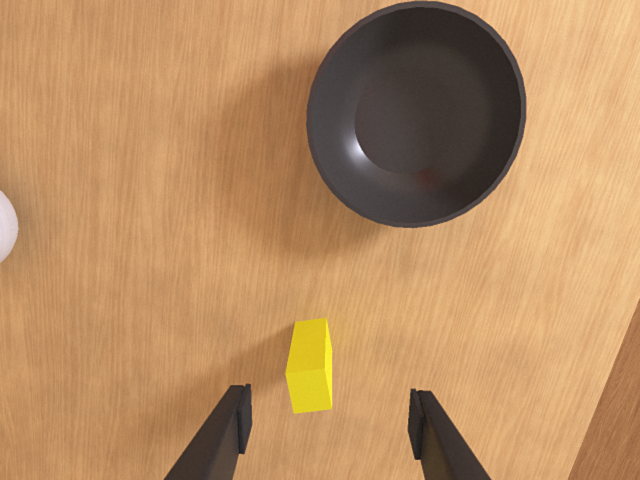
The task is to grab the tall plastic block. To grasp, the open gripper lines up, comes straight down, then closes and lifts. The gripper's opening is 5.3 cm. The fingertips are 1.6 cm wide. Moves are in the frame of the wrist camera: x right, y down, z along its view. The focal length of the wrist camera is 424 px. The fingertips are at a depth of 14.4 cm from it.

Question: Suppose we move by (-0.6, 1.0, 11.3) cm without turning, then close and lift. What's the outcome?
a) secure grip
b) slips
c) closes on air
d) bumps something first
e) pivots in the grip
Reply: a

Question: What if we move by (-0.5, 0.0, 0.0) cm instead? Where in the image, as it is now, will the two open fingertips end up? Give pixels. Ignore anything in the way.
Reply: (237, 404) and (393, 408)

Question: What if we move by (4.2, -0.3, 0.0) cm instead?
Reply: (375, 395) and (533, 399)

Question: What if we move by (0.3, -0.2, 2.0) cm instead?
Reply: (269, 378) and (406, 382)
